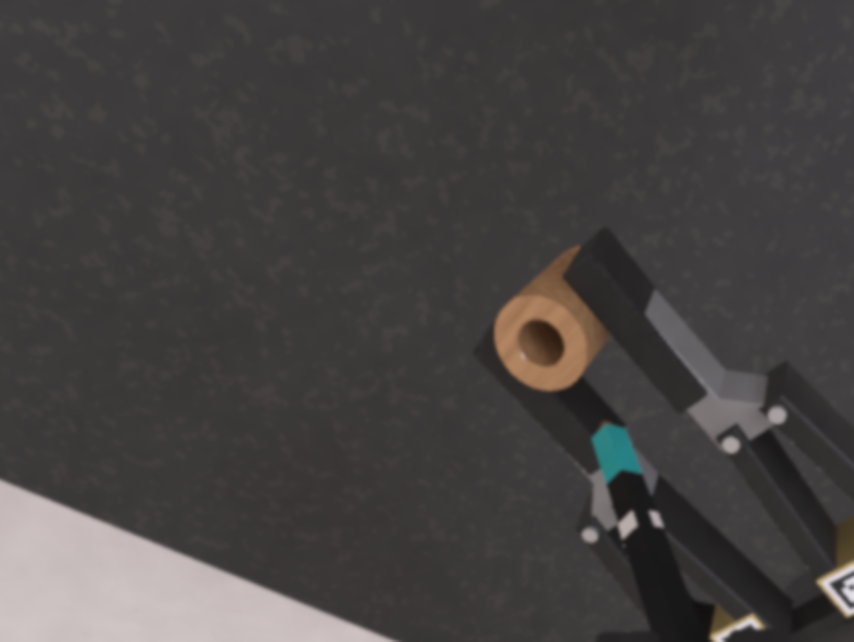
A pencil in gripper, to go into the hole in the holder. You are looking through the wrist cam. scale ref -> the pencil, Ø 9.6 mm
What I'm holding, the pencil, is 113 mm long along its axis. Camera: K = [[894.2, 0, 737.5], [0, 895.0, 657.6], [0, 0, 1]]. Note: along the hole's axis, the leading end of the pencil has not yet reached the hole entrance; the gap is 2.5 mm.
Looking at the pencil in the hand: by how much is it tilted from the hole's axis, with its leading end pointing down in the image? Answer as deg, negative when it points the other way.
2
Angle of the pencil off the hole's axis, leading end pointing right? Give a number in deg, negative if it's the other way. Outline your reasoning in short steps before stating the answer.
Leading end at [604, 422]
50 mm back along its center line: [636, 516]
If it were straight, that would be at [538, 525]
The difference has a component of 93.4 px right
At about 4.7 px/mm, that's 93.4 / 4.7 = 19.9 mm
Its back end leans asin(19.9 / 50) = 23° that way, so its leading end points left
Answer: -23
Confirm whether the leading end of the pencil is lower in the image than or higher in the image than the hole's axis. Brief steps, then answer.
Leading end at [604, 422], hole at [540, 344]
Gap along the axis ≈ 2.5 mm
Pushed straight in, it lands at [607, 418]
Its miss has a component of 70.4 px down in the image
Scale that way ≈ 3.97 px/mm
Offset = 70.4 / 3.97 = 17.7 mm
Answer: Lower
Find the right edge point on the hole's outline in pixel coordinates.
[563, 345]
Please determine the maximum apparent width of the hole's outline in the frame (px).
51
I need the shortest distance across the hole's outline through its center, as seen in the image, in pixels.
41
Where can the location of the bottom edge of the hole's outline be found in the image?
[543, 367]
